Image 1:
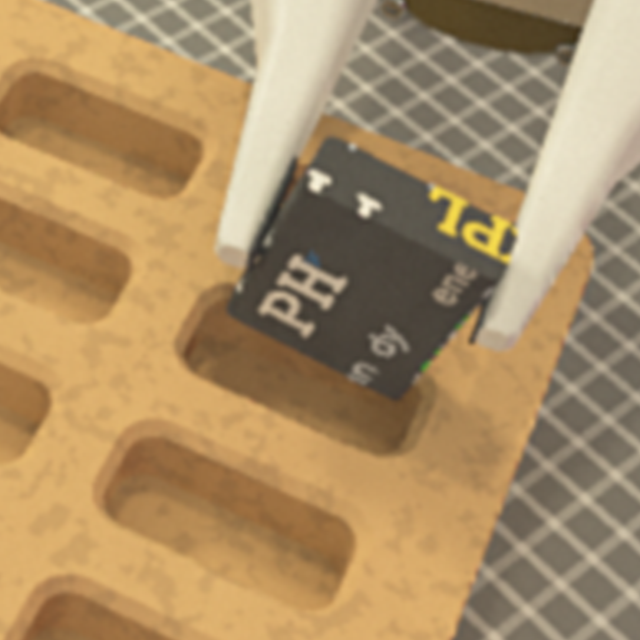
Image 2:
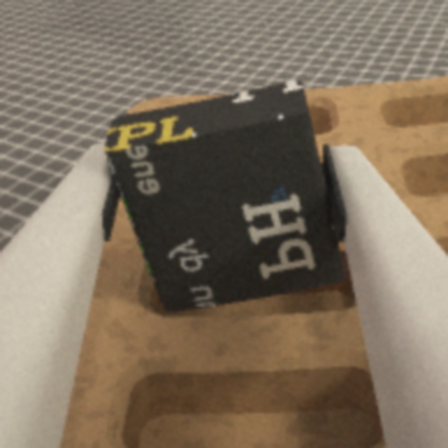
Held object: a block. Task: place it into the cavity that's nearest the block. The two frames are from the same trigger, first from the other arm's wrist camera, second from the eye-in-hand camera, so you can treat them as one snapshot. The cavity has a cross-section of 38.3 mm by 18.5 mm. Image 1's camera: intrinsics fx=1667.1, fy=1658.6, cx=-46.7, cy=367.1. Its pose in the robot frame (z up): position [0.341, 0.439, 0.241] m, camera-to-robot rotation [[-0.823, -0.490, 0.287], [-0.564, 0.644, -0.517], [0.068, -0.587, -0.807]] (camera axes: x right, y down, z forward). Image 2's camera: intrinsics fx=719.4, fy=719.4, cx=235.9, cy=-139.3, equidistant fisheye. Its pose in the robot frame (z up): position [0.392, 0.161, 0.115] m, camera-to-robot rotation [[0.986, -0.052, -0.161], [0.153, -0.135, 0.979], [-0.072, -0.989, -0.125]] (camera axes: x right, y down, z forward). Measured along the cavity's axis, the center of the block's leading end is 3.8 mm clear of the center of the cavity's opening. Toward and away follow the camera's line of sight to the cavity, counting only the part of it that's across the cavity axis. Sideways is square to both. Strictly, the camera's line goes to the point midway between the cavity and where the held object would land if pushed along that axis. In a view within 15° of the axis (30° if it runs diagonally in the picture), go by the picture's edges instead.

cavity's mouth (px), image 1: (305, 367)
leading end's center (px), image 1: (321, 332)
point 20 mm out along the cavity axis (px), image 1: (336, 291)
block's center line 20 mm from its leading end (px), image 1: (372, 262)
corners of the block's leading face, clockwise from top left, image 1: (246, 263), (419, 351), (399, 404), (222, 313)
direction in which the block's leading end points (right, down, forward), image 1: [-0.21, 0.52, 0.83]
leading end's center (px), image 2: (252, 277)
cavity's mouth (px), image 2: (255, 275)
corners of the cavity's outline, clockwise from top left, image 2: (157, 248), (354, 239), (365, 300), (144, 309)
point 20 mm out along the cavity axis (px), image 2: (247, 189)
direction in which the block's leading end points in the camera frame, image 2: [0.23, 0.97, 0.12]
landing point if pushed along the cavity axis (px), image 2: (254, 293)
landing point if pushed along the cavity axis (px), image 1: (316, 346)
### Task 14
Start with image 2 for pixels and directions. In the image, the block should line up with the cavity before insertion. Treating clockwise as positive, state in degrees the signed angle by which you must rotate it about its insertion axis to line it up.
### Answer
+3°
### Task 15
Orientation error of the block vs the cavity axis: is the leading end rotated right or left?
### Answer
right
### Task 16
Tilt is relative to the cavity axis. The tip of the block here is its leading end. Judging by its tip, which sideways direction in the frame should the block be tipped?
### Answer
Left
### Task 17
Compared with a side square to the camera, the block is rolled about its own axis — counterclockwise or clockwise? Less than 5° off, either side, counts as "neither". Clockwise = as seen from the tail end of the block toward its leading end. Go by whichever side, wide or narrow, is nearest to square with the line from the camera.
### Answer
clockwise
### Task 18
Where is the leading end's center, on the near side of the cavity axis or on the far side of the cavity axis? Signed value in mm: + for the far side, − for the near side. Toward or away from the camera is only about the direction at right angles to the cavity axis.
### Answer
-5.0
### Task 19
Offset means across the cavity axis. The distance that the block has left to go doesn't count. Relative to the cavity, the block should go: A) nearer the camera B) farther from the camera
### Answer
B
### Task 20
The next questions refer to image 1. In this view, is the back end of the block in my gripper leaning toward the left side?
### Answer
No
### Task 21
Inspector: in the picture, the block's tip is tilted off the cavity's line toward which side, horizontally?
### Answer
Left
